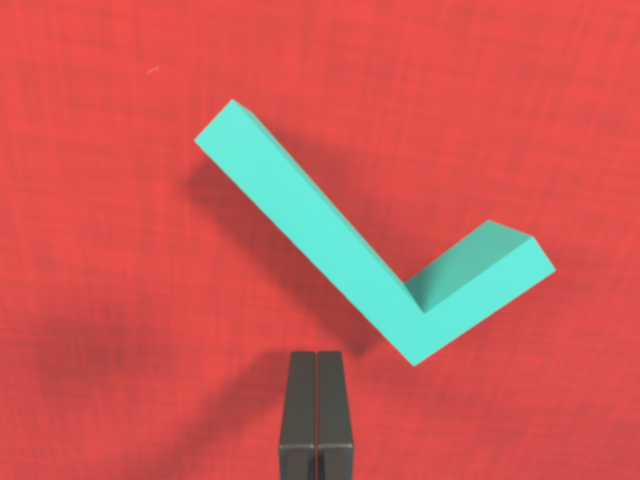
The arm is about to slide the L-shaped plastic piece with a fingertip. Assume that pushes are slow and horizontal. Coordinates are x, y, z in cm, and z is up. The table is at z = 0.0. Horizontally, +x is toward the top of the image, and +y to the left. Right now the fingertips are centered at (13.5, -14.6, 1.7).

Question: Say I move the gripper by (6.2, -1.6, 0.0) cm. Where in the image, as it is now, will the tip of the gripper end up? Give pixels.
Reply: (359, 226)

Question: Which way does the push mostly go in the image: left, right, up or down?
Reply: up

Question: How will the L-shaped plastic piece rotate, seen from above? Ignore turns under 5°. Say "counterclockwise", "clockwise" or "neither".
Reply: clockwise
